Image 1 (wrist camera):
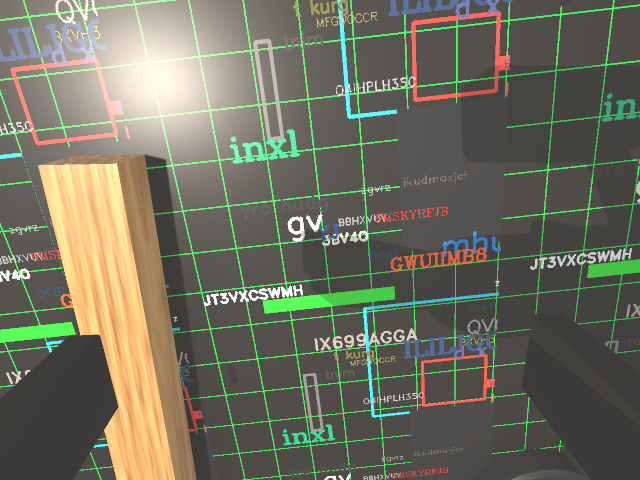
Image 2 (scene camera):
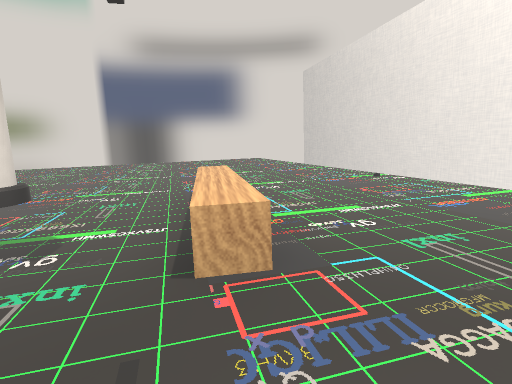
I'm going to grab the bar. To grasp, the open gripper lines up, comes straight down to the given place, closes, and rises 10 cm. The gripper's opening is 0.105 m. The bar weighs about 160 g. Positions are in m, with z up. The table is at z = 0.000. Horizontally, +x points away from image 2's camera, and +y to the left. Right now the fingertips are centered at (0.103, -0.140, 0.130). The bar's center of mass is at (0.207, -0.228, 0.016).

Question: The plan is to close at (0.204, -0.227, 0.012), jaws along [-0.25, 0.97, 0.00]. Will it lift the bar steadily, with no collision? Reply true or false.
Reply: true
